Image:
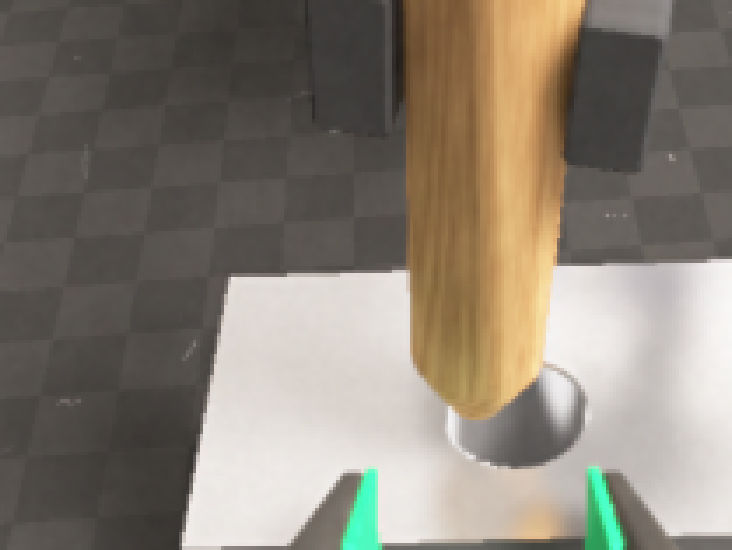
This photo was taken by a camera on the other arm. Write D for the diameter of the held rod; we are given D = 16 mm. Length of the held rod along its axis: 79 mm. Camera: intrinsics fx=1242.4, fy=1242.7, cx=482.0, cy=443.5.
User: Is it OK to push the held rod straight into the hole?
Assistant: No. Tilt the held rod's top 4° to the left, pivoting on its tip. Move the held rod 5.1 mm to the right and 2.2 mm further from the camera. Then push it straight in.
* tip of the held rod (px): (475, 399)
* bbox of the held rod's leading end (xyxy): [448, 379, 501, 420]
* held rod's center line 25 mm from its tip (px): (482, 253)
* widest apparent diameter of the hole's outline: 138 px
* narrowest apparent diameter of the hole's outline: 105 px
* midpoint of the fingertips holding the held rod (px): (479, 84)
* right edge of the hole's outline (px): (585, 407)
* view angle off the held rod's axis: 39°
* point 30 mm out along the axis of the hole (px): (510, 234)
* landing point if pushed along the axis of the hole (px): (477, 426)
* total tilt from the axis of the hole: 4°
